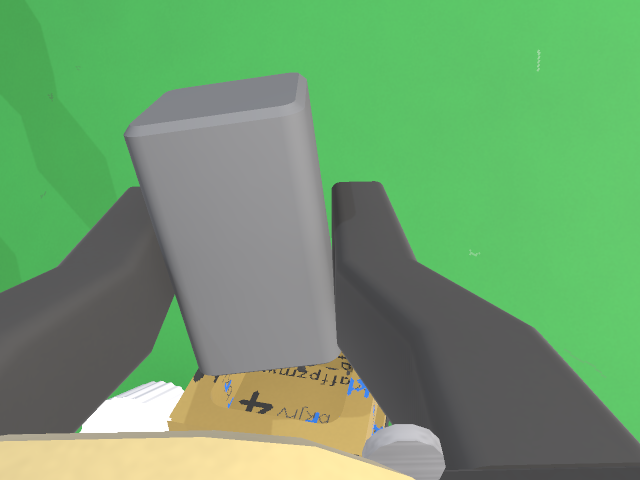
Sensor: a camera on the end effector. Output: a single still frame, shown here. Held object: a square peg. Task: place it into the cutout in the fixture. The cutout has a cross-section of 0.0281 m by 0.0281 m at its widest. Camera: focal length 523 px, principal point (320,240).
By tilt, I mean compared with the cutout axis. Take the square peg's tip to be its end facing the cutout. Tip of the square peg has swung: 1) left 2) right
2

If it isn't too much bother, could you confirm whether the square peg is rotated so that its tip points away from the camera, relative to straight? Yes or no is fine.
No

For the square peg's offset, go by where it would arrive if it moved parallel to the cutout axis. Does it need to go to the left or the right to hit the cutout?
right

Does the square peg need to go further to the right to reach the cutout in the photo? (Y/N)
Y

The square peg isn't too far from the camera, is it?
No, it isn't.

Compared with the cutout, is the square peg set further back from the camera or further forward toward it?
Further forward

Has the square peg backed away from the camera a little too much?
No

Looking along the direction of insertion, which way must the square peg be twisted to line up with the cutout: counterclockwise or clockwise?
clockwise

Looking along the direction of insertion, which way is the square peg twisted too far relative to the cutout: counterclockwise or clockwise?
counterclockwise

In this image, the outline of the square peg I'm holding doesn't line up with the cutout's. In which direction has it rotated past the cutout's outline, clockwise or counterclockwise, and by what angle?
Counterclockwise, 13°.
